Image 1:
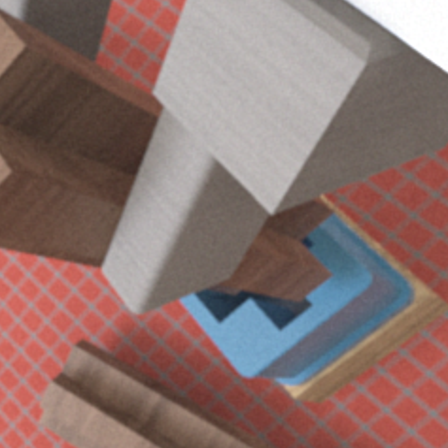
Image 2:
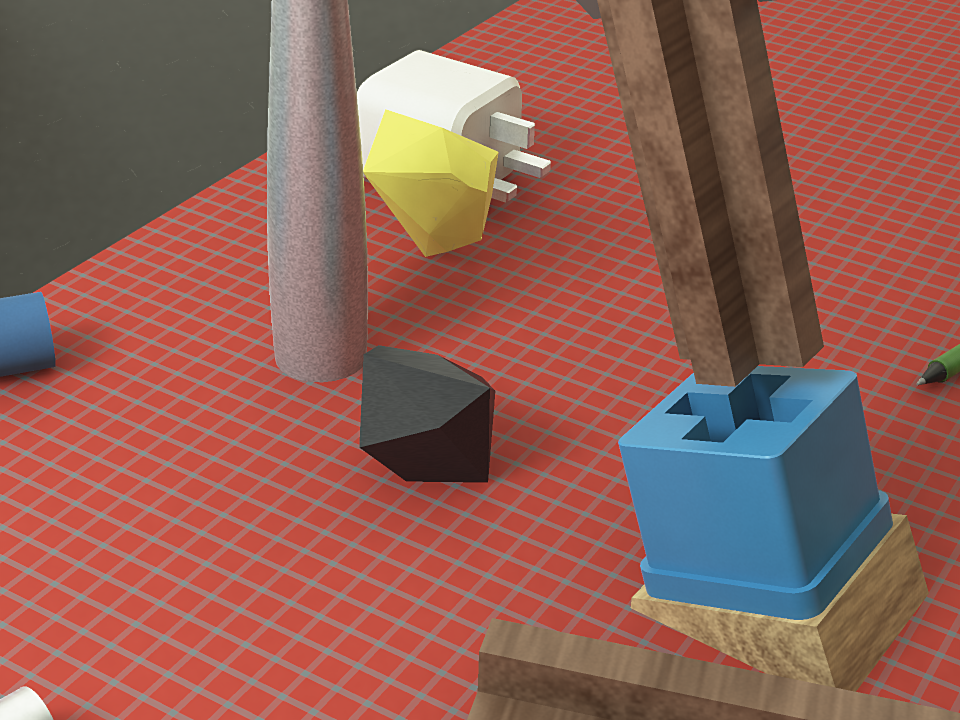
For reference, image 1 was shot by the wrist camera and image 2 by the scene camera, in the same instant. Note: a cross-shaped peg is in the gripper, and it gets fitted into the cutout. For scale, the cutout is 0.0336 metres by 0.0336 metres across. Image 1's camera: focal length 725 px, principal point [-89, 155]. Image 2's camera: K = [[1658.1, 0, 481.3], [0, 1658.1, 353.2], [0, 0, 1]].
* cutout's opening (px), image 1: [251, 270]
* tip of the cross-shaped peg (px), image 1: [269, 239]
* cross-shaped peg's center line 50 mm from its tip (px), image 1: [188, 210]
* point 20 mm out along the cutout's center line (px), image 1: [223, 261]
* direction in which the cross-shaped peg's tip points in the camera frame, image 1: [0.69, 0.21, 0.69]
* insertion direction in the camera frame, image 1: [0.69, 0.23, 0.69]
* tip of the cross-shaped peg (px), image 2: [750, 352]
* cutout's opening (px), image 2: [737, 406]
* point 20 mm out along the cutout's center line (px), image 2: [720, 328]
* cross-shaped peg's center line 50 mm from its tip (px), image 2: [708, 152]
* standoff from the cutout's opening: 9 mm
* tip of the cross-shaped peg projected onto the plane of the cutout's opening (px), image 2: [757, 386]
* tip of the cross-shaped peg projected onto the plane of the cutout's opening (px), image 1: [280, 244]

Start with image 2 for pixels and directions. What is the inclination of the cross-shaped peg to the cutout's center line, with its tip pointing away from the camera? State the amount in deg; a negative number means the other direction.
1

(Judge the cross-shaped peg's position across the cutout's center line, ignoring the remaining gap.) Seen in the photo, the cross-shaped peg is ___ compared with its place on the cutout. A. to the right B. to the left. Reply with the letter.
A

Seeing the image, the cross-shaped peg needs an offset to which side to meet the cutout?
The left

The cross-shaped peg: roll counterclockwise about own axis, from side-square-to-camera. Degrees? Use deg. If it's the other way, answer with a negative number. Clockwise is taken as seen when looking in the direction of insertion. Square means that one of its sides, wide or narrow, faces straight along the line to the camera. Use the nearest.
-34

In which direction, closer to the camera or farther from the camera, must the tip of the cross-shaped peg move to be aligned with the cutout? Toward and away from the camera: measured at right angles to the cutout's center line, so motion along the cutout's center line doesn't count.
closer

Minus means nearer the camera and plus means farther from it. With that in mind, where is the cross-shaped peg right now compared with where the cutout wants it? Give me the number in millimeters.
+9 mm

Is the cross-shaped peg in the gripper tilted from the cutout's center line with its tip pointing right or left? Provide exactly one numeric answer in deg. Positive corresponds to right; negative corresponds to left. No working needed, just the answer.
0

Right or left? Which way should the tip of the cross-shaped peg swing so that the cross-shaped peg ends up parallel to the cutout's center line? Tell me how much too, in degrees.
0°

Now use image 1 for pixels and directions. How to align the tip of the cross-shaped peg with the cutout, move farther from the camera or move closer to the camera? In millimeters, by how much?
farther, 5 mm

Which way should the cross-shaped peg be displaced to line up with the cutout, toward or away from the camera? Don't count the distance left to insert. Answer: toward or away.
away

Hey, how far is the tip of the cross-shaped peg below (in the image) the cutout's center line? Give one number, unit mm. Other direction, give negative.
-9
